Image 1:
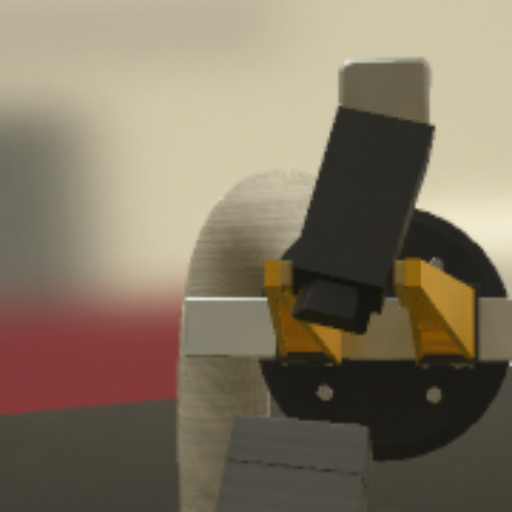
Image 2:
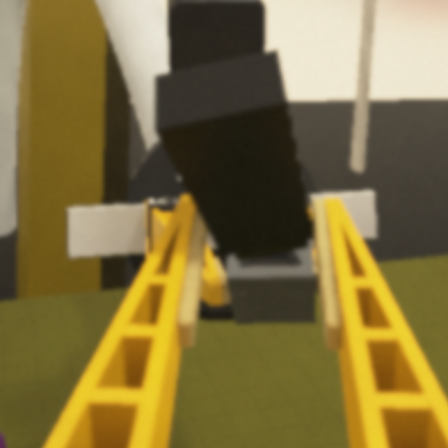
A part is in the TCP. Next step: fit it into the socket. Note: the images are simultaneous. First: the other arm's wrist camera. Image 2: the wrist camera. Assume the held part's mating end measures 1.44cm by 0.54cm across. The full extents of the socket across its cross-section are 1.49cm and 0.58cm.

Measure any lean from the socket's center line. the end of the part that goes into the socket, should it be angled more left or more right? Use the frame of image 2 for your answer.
left
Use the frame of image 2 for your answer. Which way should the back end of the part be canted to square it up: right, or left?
It should be canted right.
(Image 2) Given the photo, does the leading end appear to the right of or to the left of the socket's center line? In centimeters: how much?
Right, 0.06 cm
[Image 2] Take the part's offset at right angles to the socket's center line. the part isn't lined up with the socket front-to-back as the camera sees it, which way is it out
forward, toward the camera
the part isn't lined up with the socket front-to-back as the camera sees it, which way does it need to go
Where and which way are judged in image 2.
back, away from the camera
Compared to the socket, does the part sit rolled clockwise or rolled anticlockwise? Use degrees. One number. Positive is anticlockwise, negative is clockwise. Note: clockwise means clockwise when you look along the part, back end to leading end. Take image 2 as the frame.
6.4
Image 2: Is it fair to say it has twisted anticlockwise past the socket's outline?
Yes
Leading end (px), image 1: (327, 320)
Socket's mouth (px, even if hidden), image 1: (305, 433)
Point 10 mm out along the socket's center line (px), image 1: (315, 376)
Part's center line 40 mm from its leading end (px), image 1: (379, 152)
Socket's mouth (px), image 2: (270, 255)
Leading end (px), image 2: (271, 243)
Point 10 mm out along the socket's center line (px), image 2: (267, 232)
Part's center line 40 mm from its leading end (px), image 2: (224, 109)
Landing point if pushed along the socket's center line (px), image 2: (278, 310)
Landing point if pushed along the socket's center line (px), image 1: (304, 464)
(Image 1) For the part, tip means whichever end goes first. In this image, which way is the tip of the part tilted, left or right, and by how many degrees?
Left, 7.0 degrees
